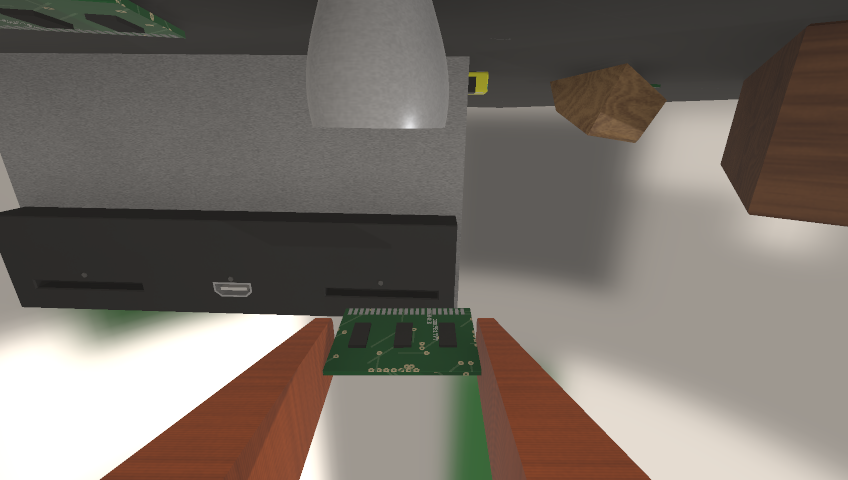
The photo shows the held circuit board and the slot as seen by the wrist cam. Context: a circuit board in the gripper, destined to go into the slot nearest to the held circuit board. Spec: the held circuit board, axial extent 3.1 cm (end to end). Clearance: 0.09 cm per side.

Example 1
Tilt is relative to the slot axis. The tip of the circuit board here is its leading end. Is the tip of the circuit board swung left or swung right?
It's swung left.
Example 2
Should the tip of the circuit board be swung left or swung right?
It should be swung right.
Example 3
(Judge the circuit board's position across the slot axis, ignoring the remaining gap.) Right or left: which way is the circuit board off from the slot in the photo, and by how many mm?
Right, 12 mm
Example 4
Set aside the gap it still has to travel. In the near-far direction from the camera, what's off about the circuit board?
It's too near the camera.
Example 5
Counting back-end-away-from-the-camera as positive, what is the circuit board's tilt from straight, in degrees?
4 degrees
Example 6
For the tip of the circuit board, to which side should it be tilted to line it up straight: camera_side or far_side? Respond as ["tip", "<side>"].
["tip", "far_side"]
